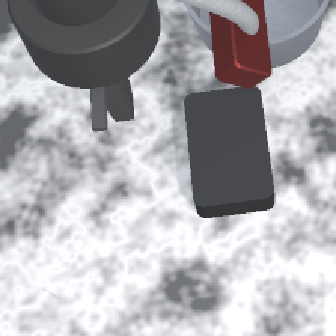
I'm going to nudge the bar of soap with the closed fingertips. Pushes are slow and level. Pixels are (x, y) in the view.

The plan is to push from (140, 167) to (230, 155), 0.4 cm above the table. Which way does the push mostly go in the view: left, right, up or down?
right

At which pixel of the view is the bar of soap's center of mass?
(229, 151)

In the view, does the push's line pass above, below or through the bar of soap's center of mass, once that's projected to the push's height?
Through it

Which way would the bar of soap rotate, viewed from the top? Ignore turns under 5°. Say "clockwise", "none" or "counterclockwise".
none
